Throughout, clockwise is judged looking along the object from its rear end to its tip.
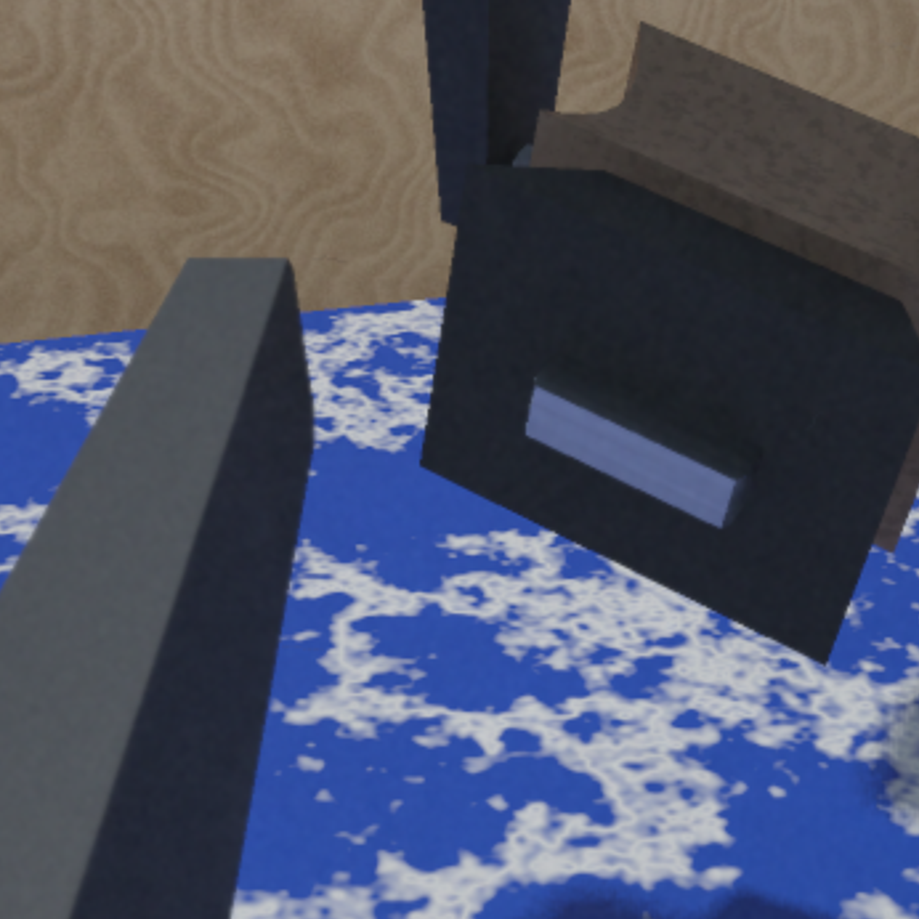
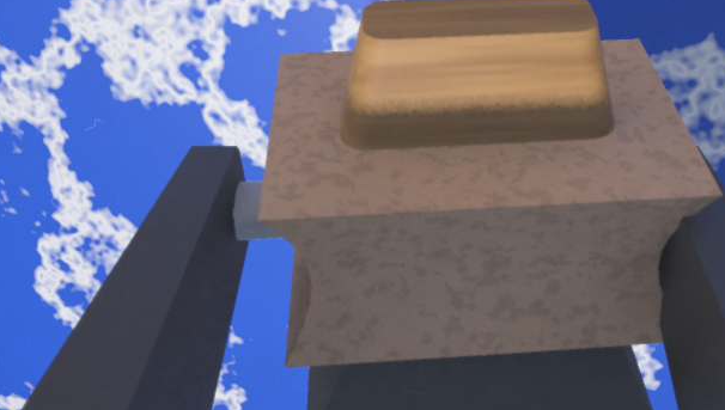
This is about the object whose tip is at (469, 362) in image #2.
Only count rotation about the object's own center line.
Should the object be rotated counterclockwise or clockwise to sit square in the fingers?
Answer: clockwise
